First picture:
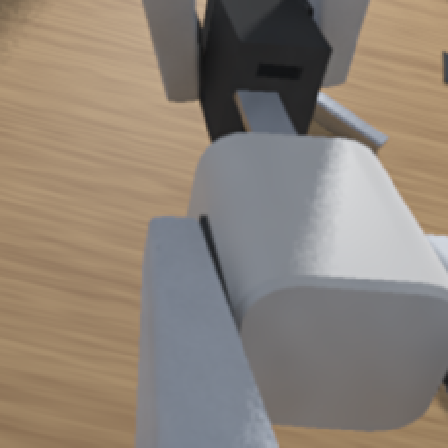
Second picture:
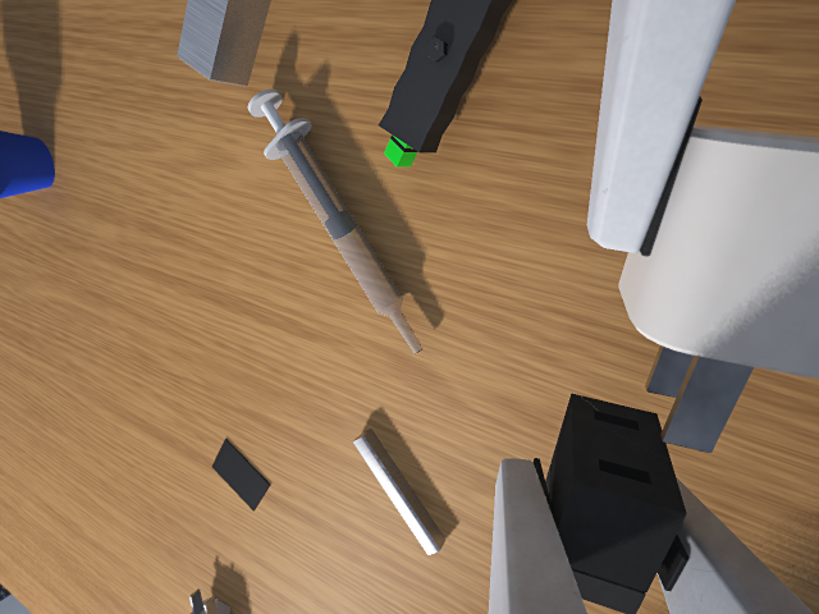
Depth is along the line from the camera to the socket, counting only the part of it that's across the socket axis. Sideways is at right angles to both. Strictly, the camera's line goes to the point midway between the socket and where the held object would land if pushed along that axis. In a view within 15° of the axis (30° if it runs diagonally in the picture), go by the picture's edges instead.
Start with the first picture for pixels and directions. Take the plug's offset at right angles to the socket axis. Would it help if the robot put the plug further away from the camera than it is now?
Yes
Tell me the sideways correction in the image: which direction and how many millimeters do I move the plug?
Right, 5.0 mm
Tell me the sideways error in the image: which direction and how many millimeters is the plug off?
Left, 5.0 mm
